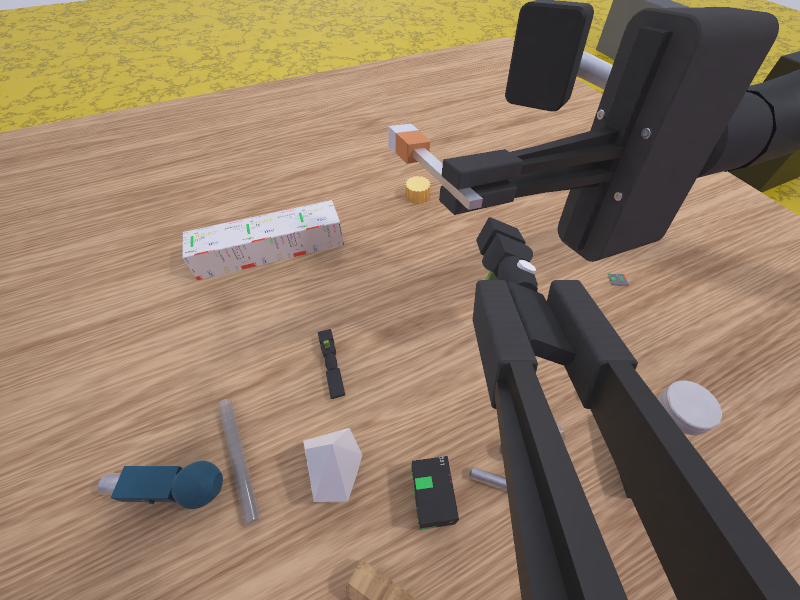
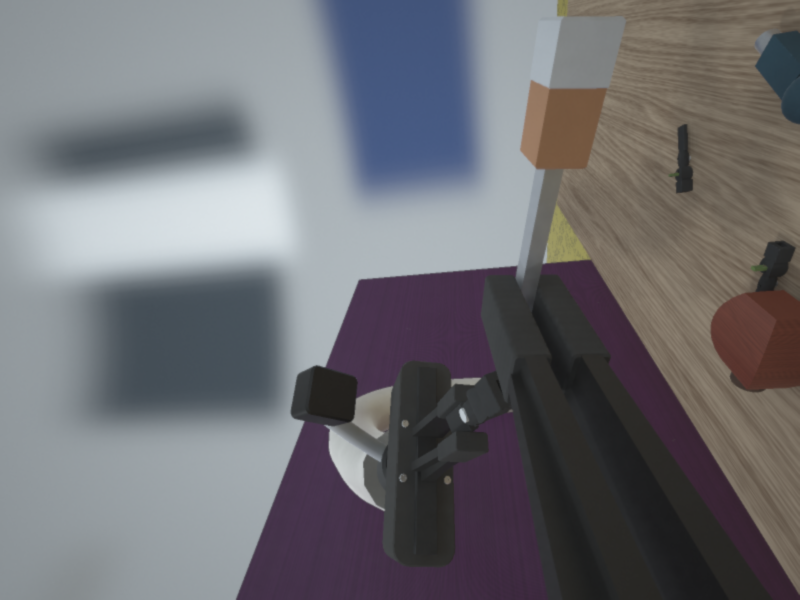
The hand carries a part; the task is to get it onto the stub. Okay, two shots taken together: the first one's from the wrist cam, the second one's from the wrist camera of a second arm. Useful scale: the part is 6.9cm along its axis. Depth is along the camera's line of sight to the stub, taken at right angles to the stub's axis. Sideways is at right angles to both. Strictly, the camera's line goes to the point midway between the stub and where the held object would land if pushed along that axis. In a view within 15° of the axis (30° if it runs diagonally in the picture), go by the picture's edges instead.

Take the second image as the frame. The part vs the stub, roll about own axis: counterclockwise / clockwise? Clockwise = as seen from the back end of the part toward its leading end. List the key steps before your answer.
Across its leading end, its midline runs from (496, 370) to (514, 405)
Matched to the stub, that would run from (503, 369) to (507, 406)
So it's rolled about 23° clockwise
So: Clockwise
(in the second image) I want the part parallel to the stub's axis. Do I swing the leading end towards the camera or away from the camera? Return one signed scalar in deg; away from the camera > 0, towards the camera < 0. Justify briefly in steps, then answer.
Leading end at (505, 387)
50 mm back along its center line: (464, 419)
If it were straight, that would be at (489, 466)
The difference has a component of 31.8 px away from the camera
At about 1.94 px/mm, that's 31.8 / 1.94 = 16.4 mm
Its back end leans asin(16.4 / 50) = 19° that way, so its leading end points towards the camera
So: +19
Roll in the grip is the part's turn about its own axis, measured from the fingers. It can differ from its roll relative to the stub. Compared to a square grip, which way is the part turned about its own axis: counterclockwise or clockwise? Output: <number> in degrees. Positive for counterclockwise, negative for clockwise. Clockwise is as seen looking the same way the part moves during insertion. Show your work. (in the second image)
Across its leading end, its midline runs from (496, 370) to (514, 405)
Square in the fingers, that would run from (503, 369) to (507, 406)
So it's rolled about 23° clockwise
So: -23
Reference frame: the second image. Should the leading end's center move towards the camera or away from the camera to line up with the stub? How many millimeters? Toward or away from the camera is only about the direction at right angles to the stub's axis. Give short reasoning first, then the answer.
The second image: leading end at (505, 387), stub at (512, 348)
The first image: leading end at (496, 234), stub at (475, 204)
Let g be the gap along the axis, d the offset away from the second image's camera, and s the offset to the right in the second image
s ≈ 0.1 mm
In the second image it looks 13.9 mm out along the axis: 0.75 g - 0.66 d = 13.9
In the first image it looks 3.1 mm across the axis (down is positive): 0.89 d + 0.45 s = 3.1
Solving: g = 21.6 mm, d = 3.4 mm
So: Towards, 3.4 mm
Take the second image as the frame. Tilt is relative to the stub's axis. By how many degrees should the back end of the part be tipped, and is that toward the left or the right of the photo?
17°, toward the right.
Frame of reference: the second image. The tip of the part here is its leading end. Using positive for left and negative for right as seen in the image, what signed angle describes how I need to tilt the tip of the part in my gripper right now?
17°
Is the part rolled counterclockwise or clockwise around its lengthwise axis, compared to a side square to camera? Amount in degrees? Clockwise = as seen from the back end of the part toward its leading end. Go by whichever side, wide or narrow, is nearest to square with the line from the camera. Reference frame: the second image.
Counterclockwise, 15°
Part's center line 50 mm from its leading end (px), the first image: (529, 308)
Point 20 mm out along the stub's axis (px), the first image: (502, 228)
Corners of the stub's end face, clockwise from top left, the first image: (469, 201), (482, 198), (481, 207), (468, 209)
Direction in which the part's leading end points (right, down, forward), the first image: [0.00, -0.54, 0.84]
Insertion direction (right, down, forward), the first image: [-0.41, -0.63, 0.67]
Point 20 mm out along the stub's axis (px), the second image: (504, 391)
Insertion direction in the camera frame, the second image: [0.00, -0.82, -0.58]
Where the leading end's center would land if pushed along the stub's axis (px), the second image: (514, 341)
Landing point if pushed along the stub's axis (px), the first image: (468, 208)
